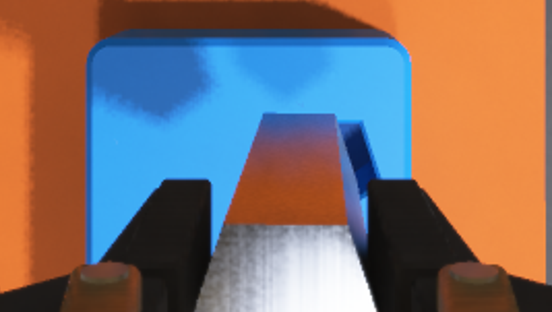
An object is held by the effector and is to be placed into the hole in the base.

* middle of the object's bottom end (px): [299, 162]
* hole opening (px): [328, 166]
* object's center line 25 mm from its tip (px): [296, 194]
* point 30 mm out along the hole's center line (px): [332, 199]
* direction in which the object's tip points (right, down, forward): [0.03, 0.02, 1.00]
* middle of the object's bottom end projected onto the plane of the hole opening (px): [299, 125]
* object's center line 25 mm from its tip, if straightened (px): [298, 196]
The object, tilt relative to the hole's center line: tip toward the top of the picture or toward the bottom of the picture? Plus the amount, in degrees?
1 deg down
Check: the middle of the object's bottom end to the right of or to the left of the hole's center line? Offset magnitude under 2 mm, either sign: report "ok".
left
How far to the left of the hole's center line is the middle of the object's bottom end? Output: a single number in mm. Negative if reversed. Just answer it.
6.9
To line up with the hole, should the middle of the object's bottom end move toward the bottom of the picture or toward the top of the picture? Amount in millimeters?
9.6 mm down
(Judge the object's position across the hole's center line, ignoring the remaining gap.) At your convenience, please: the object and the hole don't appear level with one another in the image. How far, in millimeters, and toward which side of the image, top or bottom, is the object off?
Toward the top, 9.6 mm
